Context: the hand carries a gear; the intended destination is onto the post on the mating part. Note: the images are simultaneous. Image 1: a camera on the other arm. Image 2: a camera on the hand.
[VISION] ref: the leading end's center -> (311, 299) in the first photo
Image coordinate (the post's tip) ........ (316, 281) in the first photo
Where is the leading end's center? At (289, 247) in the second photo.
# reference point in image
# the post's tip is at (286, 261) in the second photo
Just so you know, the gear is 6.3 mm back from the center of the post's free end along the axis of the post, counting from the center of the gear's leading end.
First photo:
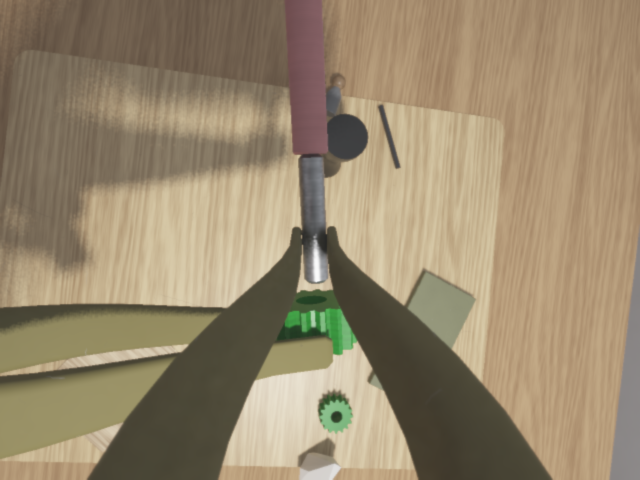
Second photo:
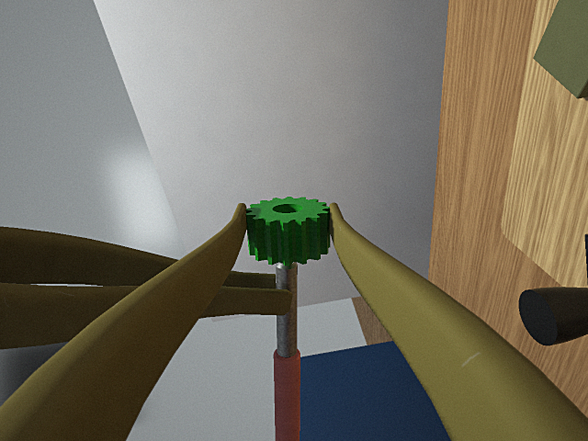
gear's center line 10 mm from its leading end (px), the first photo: (313, 328)
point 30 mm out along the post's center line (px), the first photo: (320, 366)
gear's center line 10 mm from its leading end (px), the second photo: (288, 221)
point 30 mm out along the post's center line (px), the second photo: (286, 181)
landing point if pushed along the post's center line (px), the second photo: (289, 263)
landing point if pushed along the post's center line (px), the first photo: (310, 281)

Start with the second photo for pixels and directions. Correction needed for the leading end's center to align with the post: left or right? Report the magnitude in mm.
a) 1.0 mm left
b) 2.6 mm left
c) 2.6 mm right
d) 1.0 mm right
a

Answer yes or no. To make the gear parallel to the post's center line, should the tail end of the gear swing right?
yes

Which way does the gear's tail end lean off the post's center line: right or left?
left

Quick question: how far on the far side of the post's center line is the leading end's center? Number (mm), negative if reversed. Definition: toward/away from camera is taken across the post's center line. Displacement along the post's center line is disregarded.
-1.8

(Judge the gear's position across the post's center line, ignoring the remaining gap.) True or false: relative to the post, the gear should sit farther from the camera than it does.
True
